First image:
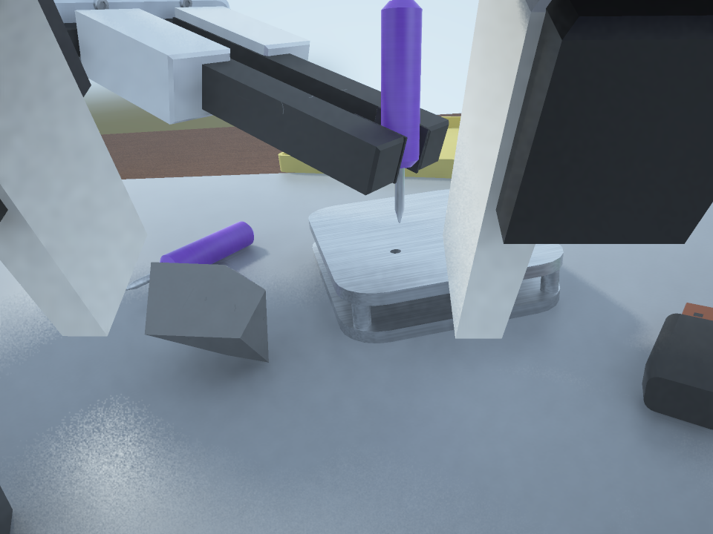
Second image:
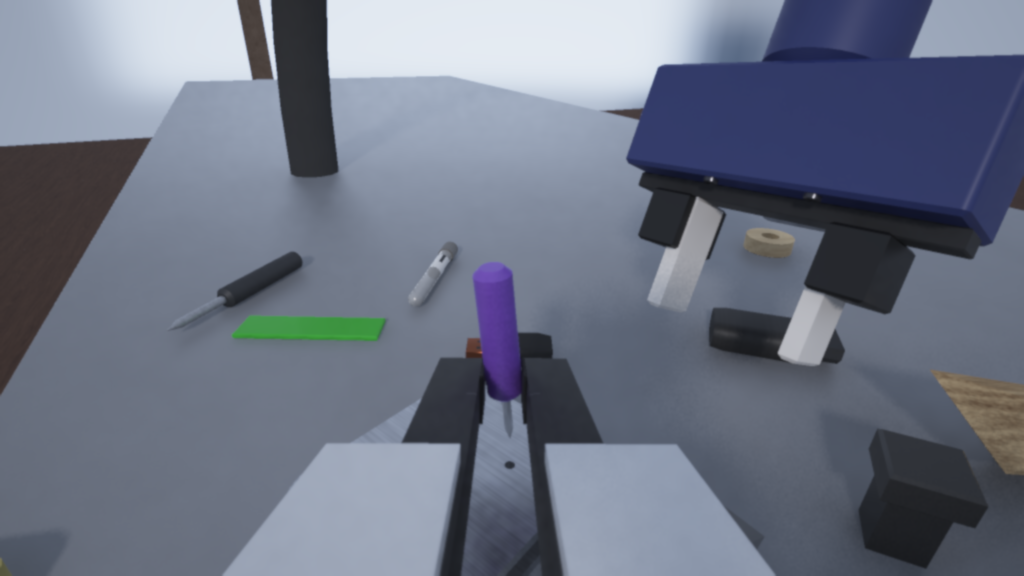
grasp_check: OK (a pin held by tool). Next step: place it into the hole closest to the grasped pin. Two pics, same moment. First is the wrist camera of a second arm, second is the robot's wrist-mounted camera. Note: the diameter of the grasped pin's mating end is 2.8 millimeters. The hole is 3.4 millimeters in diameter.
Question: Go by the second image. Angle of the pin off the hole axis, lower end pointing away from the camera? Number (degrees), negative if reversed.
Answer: -1
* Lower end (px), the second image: [510, 437]
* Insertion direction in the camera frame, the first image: [0.09, 0.90, 0.42]
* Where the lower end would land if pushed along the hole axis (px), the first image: [401, 252]
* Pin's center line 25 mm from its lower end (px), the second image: [502, 371]
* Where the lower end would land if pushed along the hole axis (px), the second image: [509, 460]
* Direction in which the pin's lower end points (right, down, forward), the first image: [0.02, 0.93, 0.36]
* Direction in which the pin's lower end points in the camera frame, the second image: [0.08, 0.89, 0.44]
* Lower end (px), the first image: [399, 223]

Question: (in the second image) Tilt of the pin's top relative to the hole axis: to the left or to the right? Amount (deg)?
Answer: 6° left

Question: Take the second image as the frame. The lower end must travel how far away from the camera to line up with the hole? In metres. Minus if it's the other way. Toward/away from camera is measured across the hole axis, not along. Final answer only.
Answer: -0.002

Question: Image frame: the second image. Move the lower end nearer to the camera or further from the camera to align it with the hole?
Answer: Nearer
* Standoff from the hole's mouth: 0.009 m
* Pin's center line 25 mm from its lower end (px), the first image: [400, 135]
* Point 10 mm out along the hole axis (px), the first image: [393, 220]
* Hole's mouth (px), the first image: [395, 251]
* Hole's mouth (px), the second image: [509, 465]
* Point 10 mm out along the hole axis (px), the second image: [510, 441]
